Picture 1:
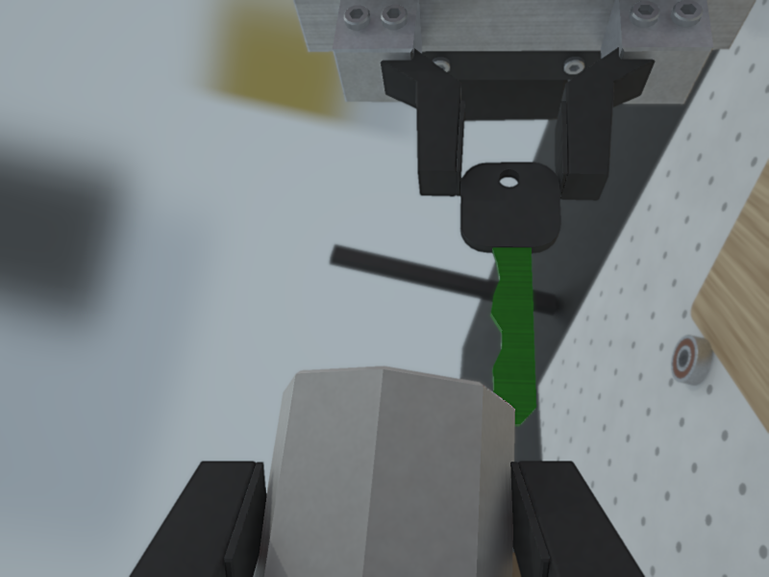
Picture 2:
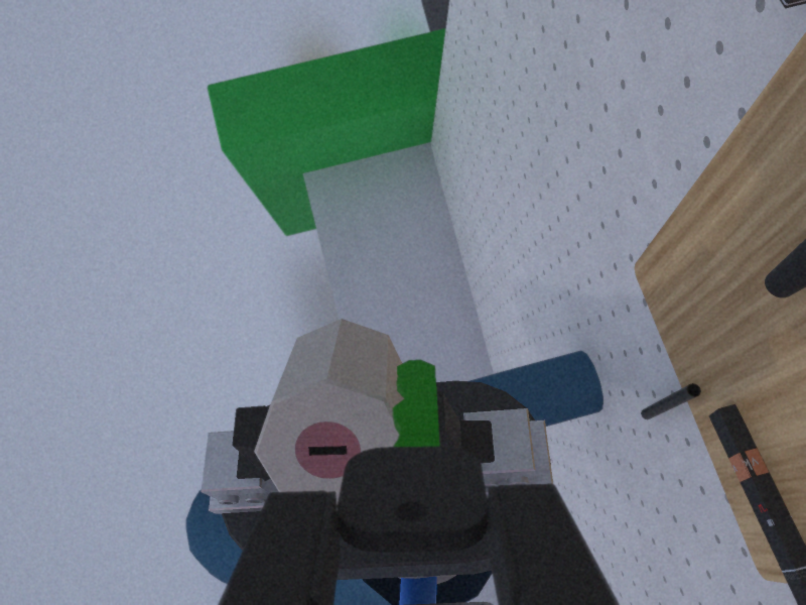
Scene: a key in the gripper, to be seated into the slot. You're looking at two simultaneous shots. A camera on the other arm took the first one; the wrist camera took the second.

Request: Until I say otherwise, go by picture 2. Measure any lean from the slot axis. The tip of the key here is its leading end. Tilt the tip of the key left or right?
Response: Left
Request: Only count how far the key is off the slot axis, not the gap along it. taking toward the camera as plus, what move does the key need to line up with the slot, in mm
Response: -21.9 mm
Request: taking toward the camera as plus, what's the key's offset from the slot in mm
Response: +21.9 mm
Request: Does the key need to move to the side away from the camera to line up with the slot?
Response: Yes
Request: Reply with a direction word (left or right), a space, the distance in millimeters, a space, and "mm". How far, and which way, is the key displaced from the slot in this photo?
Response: right 16.1 mm
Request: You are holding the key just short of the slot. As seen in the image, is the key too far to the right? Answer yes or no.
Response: Yes
